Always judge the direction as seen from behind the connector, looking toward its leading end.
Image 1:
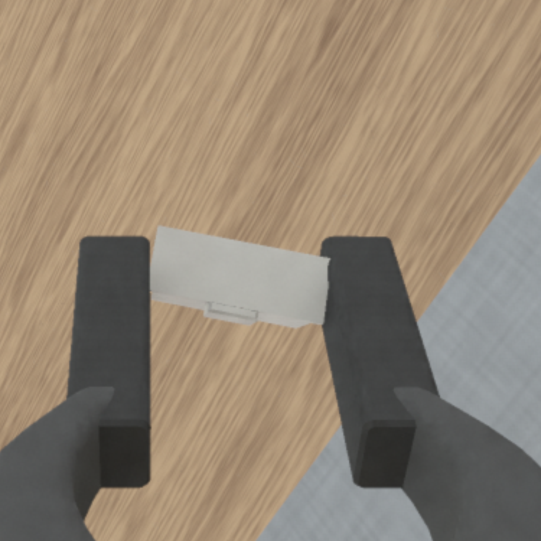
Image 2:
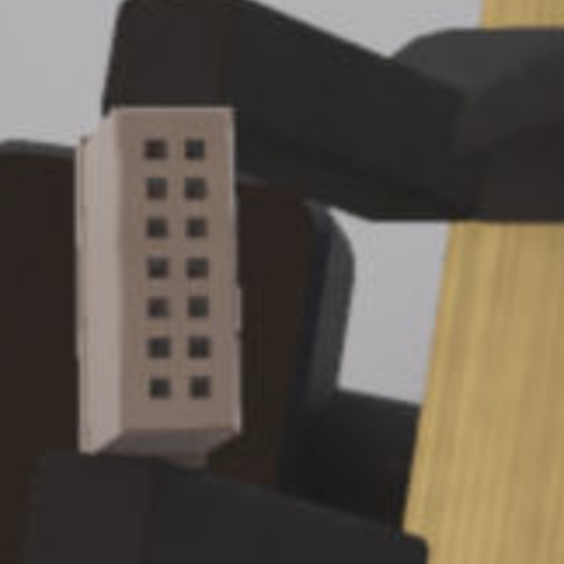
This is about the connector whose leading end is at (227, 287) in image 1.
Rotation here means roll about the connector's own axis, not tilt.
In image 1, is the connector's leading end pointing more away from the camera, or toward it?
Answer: away
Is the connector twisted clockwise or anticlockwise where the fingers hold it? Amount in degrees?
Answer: clockwise, 11°
